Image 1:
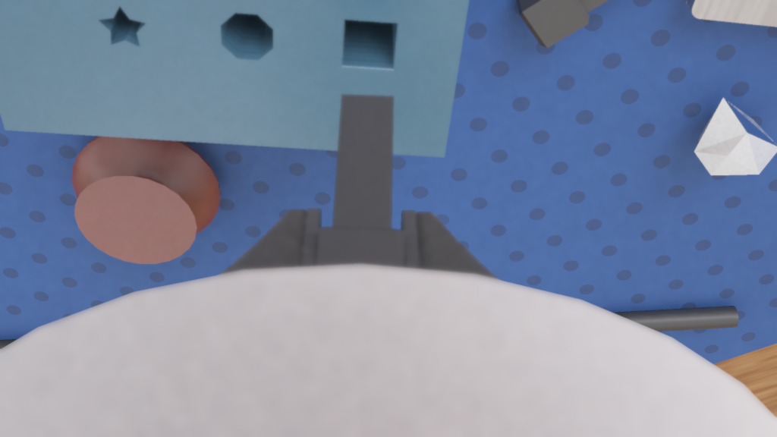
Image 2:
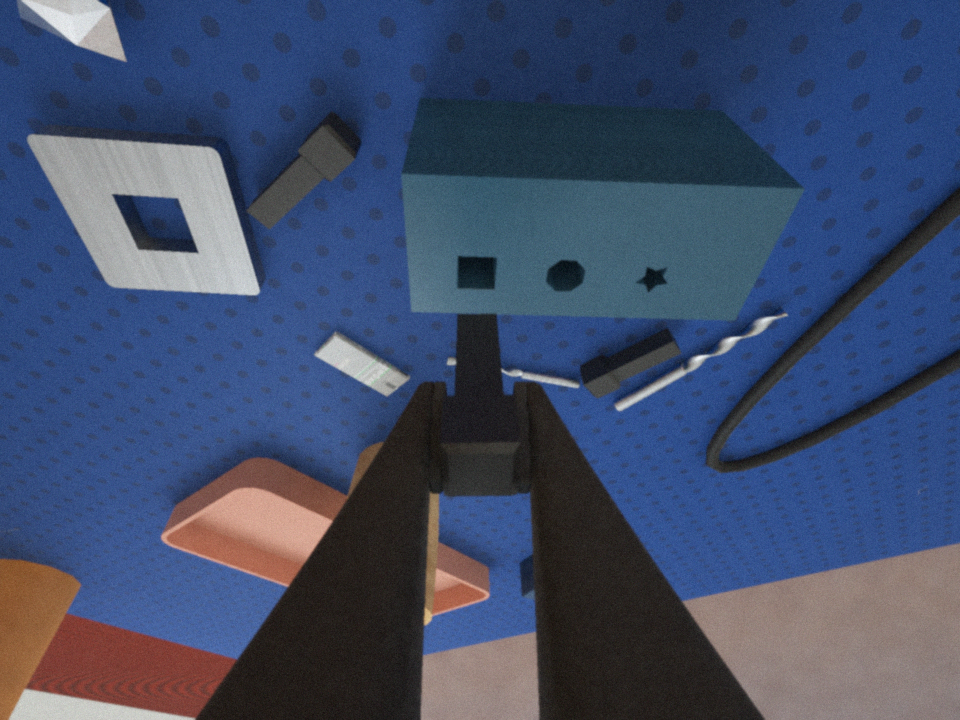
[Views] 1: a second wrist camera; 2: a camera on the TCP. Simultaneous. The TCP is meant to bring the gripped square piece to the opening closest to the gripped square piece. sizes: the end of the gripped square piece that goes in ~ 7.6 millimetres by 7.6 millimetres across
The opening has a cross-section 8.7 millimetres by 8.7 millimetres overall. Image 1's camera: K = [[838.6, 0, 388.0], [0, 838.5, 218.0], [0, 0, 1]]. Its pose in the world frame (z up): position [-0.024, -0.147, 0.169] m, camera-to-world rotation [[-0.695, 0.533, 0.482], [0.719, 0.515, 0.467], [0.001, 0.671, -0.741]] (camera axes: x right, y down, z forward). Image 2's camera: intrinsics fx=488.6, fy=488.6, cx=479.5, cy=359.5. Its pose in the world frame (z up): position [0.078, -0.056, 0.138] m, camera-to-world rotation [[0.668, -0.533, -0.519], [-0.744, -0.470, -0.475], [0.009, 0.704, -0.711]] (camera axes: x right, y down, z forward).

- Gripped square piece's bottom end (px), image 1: [367, 114]
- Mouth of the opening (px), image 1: [369, 45]
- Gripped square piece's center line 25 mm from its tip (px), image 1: [361, 247]
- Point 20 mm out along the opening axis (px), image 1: [367, 114]
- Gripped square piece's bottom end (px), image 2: [477, 330]
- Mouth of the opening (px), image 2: [476, 273]
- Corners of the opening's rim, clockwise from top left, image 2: [457, 256], [497, 257], [494, 289], [457, 288]
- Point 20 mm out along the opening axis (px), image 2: [477, 332]
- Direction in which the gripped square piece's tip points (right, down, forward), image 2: [-0.02, -0.59, 0.81]
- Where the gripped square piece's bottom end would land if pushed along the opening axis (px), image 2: [476, 273]
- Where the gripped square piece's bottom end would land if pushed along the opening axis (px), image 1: [369, 46]
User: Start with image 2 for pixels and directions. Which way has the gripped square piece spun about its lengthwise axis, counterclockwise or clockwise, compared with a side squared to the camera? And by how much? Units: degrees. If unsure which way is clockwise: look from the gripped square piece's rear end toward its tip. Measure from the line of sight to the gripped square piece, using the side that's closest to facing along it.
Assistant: Clockwise, 1 degree
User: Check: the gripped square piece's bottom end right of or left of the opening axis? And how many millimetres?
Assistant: 0 mm
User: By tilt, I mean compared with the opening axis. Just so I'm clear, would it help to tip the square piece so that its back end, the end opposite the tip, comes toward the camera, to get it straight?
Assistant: No
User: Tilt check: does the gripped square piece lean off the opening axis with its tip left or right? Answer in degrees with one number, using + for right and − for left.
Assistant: -1
